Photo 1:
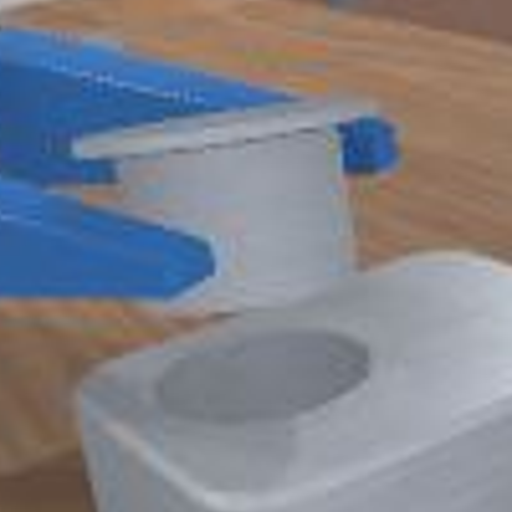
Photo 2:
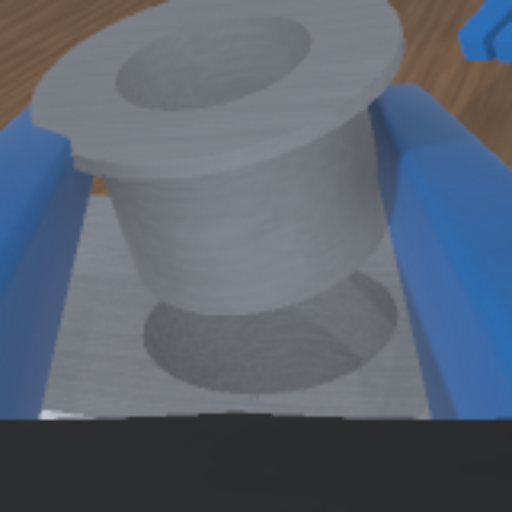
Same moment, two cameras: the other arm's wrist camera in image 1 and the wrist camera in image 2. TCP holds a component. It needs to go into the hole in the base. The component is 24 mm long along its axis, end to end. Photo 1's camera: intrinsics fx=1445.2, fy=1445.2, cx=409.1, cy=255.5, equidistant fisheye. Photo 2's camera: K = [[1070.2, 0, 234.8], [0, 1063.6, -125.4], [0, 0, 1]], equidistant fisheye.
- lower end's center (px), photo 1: [247, 288]
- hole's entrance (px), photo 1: [262, 373]
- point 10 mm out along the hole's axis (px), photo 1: [251, 310]
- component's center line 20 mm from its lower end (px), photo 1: [227, 149]
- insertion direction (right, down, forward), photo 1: [0.12, 0.93, 0.34]
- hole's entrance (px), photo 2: [269, 320]
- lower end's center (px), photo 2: [260, 231]
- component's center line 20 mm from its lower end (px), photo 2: [221, 92]
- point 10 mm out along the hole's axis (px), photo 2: [262, 254]
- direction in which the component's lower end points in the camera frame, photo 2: [0.23, 0.94, 0.27]
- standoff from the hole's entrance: 13.3 mm
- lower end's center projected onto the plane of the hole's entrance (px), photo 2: [269, 320]
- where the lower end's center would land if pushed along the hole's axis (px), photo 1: [262, 373]

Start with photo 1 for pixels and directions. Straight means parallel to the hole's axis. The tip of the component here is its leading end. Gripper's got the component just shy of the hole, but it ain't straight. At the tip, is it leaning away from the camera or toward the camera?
Toward

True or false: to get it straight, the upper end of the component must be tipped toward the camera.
True

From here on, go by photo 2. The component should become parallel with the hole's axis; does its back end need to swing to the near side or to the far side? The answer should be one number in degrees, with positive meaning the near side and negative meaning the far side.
-7
